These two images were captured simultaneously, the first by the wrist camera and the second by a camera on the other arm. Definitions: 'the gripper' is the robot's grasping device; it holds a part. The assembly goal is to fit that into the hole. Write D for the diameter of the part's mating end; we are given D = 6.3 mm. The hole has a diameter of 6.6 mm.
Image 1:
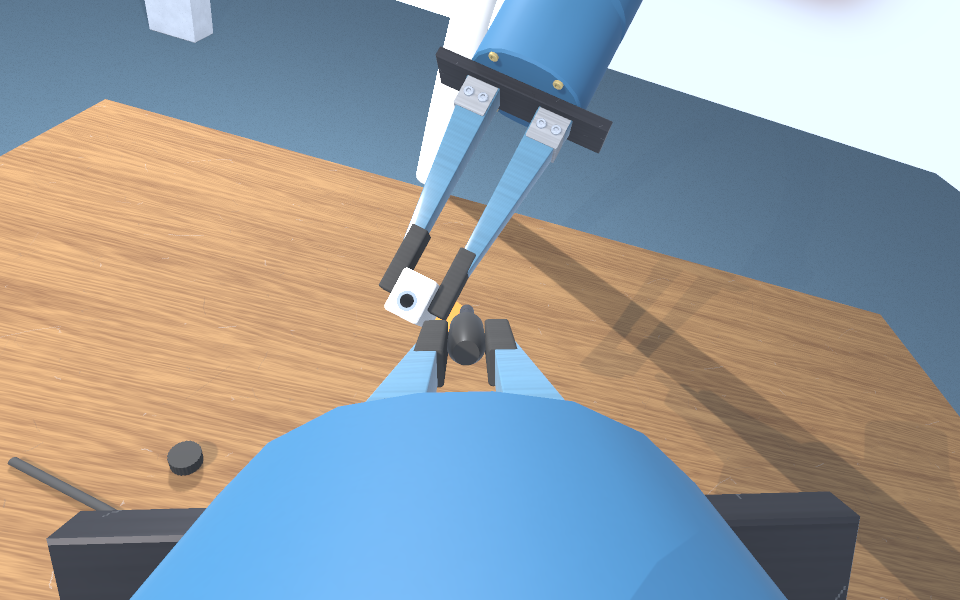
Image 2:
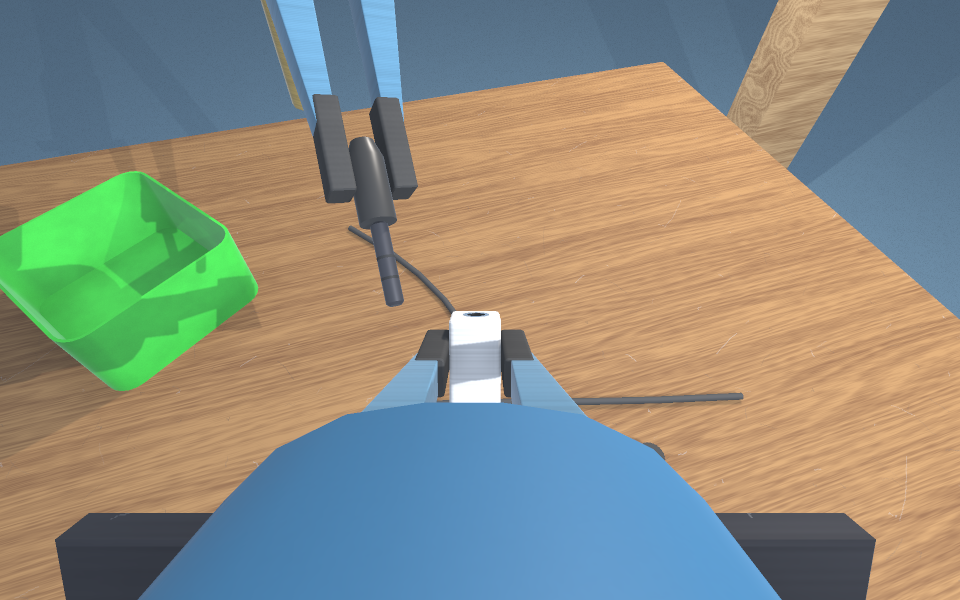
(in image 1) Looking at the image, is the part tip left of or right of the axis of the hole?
right
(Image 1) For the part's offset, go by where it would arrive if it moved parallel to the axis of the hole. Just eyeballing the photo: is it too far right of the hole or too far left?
It's too far right.
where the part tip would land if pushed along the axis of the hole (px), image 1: [467, 311]
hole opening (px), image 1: [406, 300]
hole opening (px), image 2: [476, 314]
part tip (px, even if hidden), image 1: [466, 310]
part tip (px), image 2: [395, 305]
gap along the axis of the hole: 4.7 mm
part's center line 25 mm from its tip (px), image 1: [466, 325]
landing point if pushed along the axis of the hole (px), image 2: [396, 318]
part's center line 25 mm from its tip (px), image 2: [381, 236]
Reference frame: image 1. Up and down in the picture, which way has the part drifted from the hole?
Down
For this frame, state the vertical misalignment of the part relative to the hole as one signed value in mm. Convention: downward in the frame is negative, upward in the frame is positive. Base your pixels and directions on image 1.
-5.4 mm
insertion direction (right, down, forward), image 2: [0.00, 0.99, 0.14]
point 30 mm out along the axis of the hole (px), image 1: [390, 291]
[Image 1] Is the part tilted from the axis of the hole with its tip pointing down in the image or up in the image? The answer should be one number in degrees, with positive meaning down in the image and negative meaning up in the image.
-19
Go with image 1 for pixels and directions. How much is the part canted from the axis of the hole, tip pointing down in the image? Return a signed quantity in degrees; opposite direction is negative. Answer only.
-19
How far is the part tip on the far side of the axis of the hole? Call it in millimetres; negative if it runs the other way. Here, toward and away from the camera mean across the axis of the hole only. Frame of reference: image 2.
-5.6
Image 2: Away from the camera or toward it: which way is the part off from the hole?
toward
